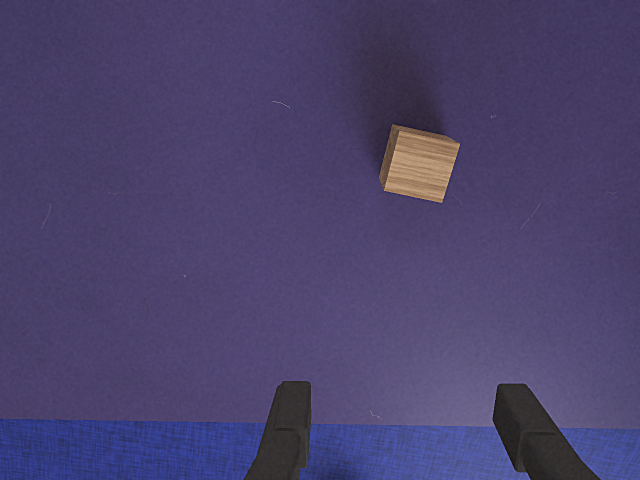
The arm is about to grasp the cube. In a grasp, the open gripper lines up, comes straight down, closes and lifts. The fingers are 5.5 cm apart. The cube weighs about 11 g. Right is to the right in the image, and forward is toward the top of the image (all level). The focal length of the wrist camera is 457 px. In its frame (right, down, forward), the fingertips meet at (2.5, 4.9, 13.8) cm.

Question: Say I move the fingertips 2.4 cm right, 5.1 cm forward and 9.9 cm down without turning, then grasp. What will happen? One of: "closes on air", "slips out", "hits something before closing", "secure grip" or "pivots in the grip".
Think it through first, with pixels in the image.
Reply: Open fingertips: (372, 170) and (490, 169)
Their height above the table: 0.7 cm
Way in: clear.
The fingers overlap it by 1.9 cm from their tips.
Width at the pads: 2.5 cm
Once gripped, the pads press on it head-on.
Weight: about 11 g
Center of mass: (416, 162), 0.5 cm horizontally from the middle of where it's gripped
The pads can hold that.
Answer: secure grip

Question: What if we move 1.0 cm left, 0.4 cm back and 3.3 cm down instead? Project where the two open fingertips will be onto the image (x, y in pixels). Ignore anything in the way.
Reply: (289, 350) and (436, 351)

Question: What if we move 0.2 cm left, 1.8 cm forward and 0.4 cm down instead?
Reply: (303, 342) and (489, 343)

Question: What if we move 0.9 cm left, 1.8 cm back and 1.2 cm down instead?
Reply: (288, 417) and (450, 420)

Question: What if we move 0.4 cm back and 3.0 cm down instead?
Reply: (315, 353) and (465, 354)

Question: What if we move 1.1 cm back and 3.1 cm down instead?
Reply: (315, 368) and (463, 370)

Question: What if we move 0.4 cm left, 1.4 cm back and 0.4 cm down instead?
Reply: (298, 427) and (469, 430)
